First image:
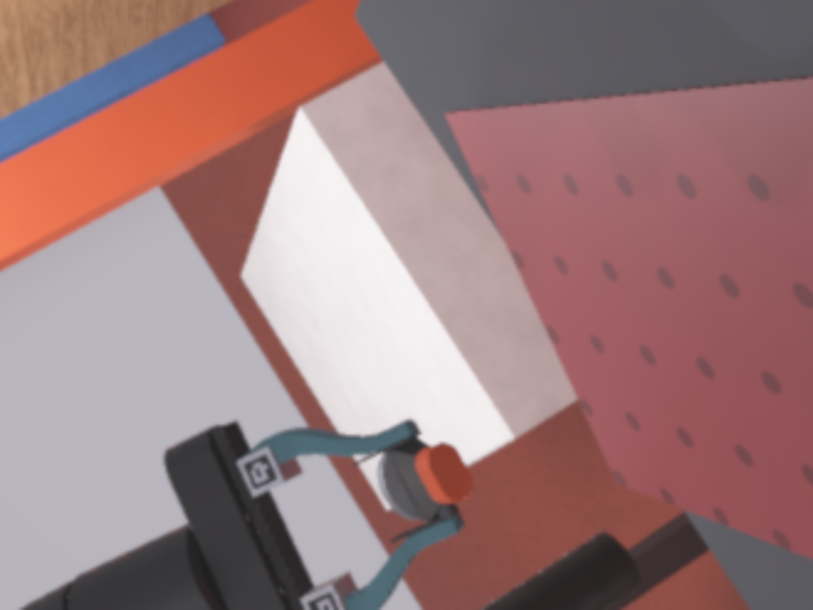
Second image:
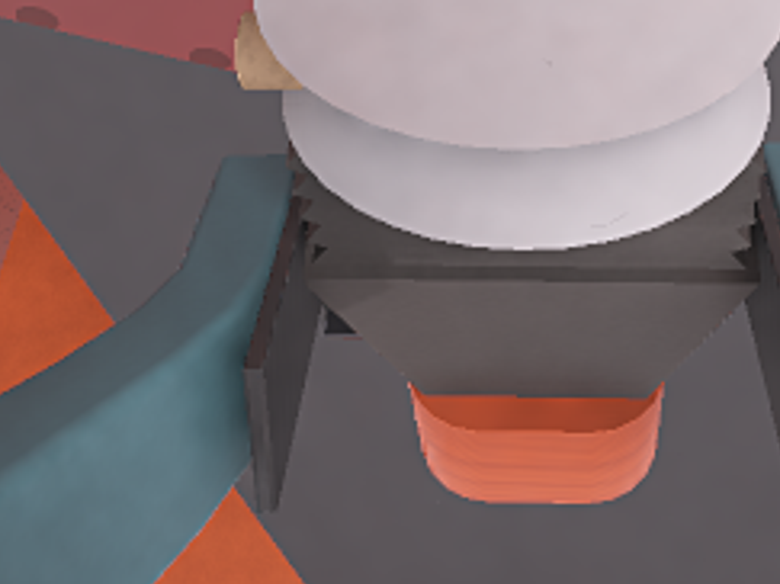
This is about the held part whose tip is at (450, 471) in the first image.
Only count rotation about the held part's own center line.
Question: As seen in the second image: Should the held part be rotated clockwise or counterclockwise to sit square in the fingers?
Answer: counterclockwise
